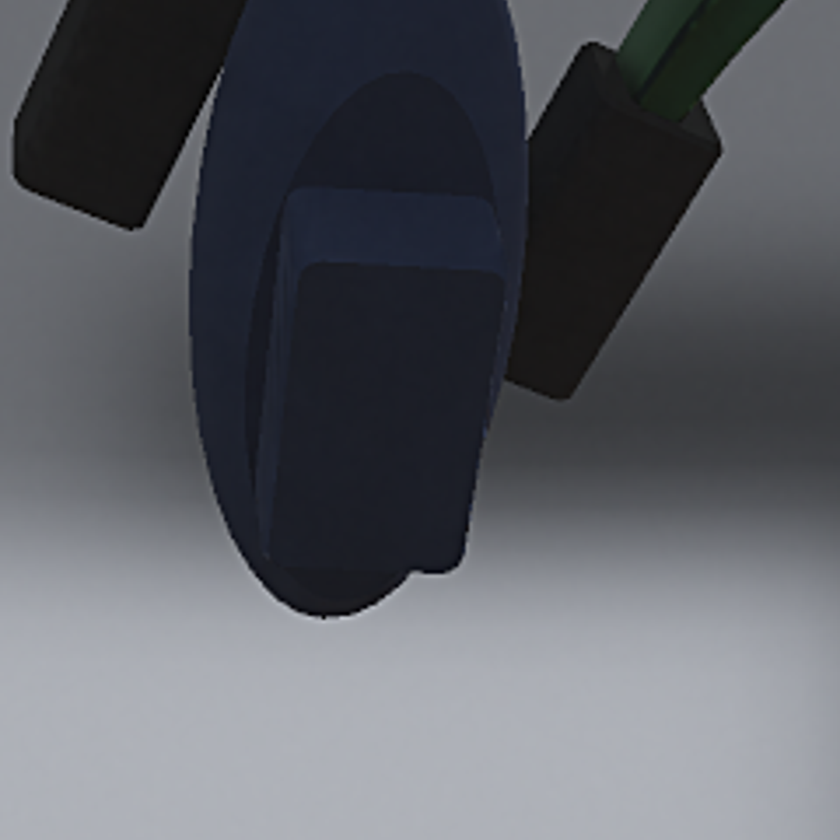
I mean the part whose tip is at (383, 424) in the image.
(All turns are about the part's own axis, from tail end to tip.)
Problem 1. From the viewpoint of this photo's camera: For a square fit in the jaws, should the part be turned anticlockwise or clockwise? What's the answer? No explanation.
clockwise

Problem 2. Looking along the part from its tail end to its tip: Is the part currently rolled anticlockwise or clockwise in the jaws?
clockwise

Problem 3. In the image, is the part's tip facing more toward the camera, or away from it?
toward

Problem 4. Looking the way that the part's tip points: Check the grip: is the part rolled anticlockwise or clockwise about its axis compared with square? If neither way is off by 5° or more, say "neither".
clockwise
